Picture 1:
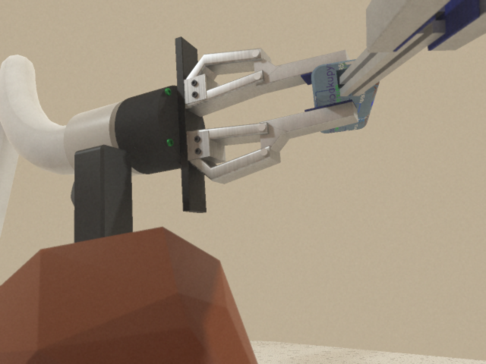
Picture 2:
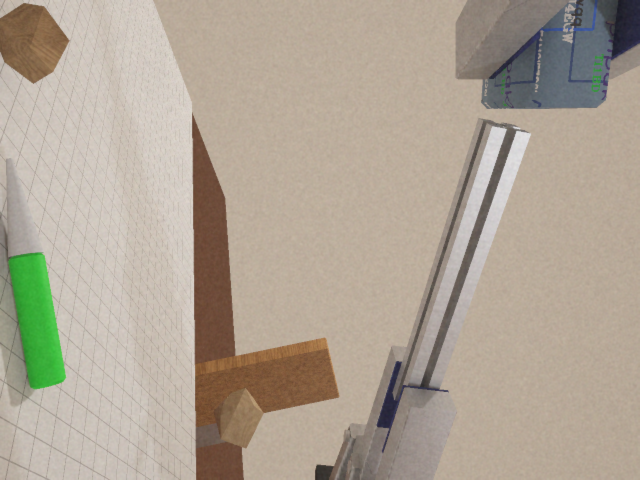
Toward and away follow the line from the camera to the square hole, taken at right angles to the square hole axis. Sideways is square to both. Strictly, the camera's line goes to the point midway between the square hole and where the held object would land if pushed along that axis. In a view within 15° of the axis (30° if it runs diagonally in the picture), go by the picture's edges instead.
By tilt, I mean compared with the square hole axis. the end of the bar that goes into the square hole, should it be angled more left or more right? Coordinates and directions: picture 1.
right
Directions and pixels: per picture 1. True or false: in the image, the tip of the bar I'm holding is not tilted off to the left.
False
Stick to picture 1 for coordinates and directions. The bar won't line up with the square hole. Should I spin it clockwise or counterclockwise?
Spin it 4° counterclockwise.
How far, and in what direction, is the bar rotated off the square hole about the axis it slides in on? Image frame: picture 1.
4 degrees clockwise
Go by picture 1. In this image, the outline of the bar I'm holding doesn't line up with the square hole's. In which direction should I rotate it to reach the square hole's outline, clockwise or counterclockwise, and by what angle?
Counterclockwise, 4°.
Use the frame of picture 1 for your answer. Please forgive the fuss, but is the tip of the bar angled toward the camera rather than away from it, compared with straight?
No
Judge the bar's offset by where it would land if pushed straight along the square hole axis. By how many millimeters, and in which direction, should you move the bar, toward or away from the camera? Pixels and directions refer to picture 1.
6.5 mm away from the camera
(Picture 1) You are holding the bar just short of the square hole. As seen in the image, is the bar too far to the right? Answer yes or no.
Yes
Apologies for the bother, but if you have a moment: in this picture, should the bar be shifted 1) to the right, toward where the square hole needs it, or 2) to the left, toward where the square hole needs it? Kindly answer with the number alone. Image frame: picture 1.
2
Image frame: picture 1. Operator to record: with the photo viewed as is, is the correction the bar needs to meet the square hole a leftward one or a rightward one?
Leftward
